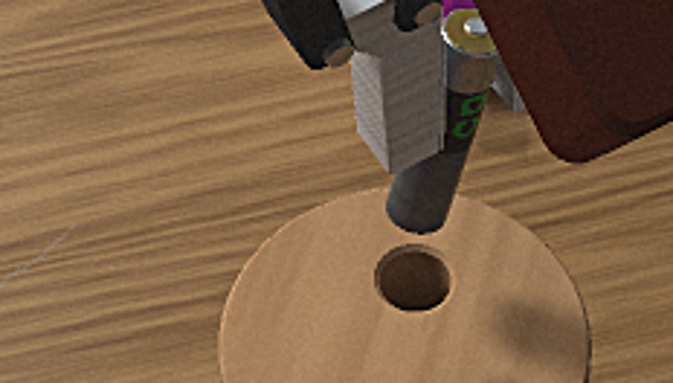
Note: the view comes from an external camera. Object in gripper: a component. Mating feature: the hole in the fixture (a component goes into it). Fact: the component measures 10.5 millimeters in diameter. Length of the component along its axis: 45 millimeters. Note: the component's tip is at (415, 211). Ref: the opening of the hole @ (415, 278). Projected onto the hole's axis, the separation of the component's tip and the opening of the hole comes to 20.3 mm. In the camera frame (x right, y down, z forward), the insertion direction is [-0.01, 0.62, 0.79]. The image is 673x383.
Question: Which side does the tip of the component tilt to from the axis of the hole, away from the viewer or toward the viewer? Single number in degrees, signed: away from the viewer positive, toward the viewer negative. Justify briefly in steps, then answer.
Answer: Tip at (415, 211)
30 mm back along its center line: (455, 90)
If it were straight, that would be at (417, 105)
The difference has a component of 18.8 px away from the viewer
At about 5.1 px/mm, that's 18.8 / 5.1 = 3.7 mm
Its top leans asin(3.7 / 30) = 7° that way, so its tip points toward the viewer
Answer: -7

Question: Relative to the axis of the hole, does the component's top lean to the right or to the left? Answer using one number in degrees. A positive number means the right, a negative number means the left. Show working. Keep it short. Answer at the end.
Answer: Tip at (415, 211)
30 mm back along its center line: (455, 90)
If it were straight, that would be at (417, 105)
The difference has a component of 37.5 px to the right
At about 6.29 px/mm, that's 37.5 / 6.29 = 6.0 mm
Its top leans asin(6.0 / 30) = 12° that way, so its tip points to the left
Answer: 12

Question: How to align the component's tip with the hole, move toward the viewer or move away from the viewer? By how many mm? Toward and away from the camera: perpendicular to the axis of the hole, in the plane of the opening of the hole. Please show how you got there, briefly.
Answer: Tip at (415, 211), hole at (415, 278)
Gap along the axis ≈ 20.3 mm
Pushed straight in, it lands at (414, 277)
Its miss has a component of 1.0 px away from the viewer
Scale that way ≈ 4.95 px/mm
Offset = 1.0 / 4.95 = 0.2 mm
Answer: Toward, 0.2 mm

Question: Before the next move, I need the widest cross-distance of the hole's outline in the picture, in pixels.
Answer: 72 px

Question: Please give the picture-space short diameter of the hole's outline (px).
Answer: 61 px

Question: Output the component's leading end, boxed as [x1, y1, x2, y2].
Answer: [386, 188, 445, 235]

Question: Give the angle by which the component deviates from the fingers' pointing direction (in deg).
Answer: 14°

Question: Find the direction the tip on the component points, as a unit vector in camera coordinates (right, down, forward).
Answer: [-0.21, 0.69, 0.69]

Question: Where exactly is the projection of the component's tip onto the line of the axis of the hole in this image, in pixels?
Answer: (416, 212)

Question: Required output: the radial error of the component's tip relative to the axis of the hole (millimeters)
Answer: 0.2 mm
